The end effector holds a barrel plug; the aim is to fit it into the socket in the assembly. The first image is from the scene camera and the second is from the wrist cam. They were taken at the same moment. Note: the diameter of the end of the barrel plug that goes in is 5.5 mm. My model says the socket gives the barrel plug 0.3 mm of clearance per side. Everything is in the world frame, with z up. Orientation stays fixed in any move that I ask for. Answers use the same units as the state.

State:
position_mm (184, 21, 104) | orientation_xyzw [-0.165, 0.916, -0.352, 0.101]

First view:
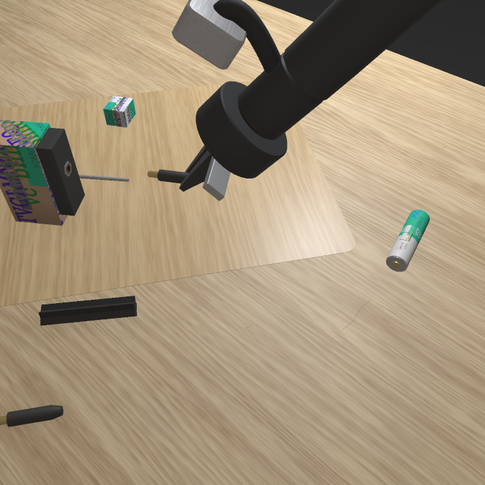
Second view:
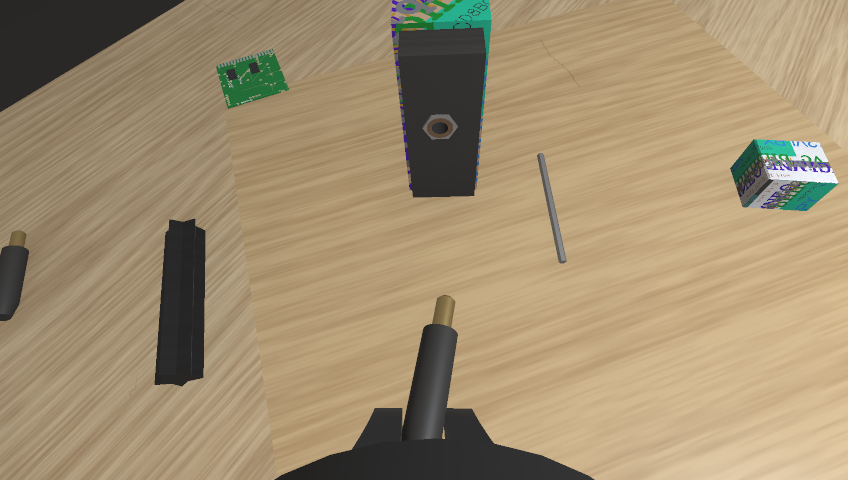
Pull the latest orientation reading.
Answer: [-0.165, 0.916, -0.352, 0.101]
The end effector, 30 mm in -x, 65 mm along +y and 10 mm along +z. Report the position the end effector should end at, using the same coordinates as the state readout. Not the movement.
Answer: (154, 86, 114)
